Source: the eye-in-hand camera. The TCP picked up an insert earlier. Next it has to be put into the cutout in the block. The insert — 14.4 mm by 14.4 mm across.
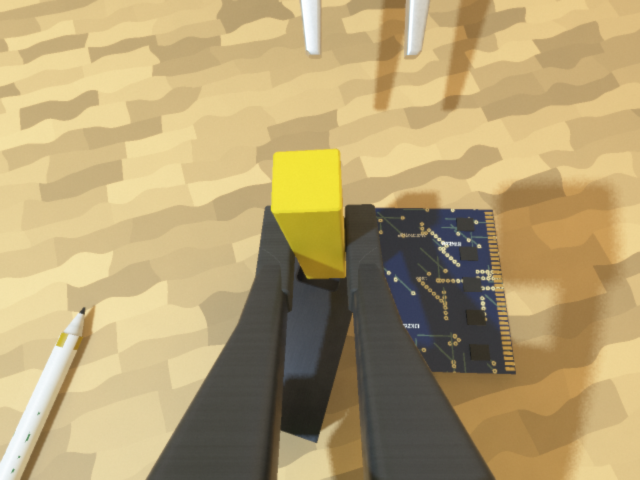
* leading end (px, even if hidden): [326, 259]
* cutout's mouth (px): [321, 265]
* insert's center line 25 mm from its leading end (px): [320, 237]
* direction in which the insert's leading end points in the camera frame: [0.08, 0.32, 0.94]
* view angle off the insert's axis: 16°
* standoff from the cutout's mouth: 9.8 mm
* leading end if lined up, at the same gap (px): [321, 258]
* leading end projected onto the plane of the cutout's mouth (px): [326, 266]
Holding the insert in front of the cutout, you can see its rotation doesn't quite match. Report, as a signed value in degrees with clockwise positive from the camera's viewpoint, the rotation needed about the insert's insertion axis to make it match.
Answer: +17 degrees
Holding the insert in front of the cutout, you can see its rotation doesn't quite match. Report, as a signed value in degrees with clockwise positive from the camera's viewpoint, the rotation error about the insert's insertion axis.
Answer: -17 degrees
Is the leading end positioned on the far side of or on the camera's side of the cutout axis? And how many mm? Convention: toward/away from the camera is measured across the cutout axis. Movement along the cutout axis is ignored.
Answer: 0.3 mm to the camera's side
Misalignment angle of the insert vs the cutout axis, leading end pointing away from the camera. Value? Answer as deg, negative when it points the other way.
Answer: 1
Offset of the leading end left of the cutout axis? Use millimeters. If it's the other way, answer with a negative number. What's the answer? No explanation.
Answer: -1.6
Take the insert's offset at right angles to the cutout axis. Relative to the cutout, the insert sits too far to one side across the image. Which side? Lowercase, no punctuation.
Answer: right
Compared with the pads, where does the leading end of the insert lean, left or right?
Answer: right
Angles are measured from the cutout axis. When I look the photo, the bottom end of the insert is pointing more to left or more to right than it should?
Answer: right
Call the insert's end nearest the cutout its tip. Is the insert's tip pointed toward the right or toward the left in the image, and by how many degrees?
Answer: Toward the right, 4°
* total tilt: 4°
